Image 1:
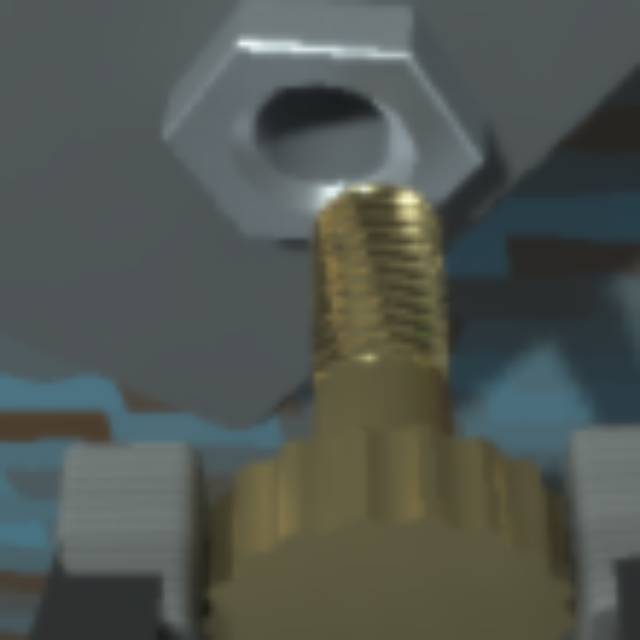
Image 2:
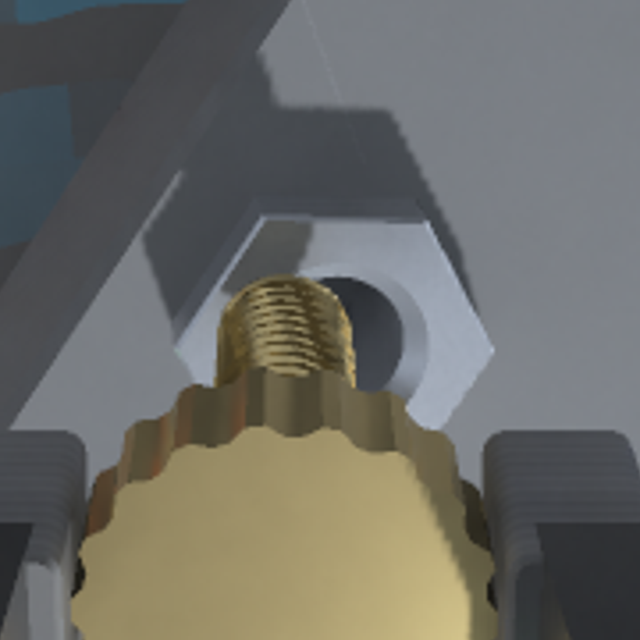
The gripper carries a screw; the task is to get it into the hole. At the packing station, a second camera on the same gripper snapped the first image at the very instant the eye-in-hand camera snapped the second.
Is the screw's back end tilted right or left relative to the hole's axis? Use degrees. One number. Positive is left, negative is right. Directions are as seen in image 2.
7
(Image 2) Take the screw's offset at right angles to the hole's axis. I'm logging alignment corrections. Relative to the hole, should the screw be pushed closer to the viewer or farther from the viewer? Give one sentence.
It should be pushed farther from the viewer.
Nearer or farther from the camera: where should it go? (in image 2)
farther
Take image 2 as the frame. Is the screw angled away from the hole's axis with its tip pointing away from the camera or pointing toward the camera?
toward
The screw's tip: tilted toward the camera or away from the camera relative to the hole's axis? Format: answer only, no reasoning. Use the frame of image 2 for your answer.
toward
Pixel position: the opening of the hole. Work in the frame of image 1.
(321, 152)
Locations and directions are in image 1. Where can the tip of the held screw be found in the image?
(376, 226)
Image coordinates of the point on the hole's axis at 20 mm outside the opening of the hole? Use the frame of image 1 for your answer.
(298, 323)
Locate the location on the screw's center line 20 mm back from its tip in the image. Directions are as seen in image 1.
(381, 395)
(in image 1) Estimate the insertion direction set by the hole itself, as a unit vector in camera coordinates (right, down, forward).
[0.09, -0.75, 0.65]
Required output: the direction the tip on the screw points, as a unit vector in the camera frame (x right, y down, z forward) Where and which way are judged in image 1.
[-0.01, -0.71, 0.70]
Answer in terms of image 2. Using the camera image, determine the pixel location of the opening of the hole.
(336, 351)
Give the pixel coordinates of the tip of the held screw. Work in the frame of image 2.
(284, 332)
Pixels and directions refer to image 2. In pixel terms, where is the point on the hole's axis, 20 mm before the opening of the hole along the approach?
(368, 448)
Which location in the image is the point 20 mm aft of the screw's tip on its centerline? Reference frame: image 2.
(284, 445)
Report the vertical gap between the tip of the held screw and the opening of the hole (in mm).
5
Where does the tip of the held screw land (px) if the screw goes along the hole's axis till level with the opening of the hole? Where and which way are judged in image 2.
(279, 310)
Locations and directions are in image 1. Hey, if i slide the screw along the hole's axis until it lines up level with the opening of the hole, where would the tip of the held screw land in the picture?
(380, 185)
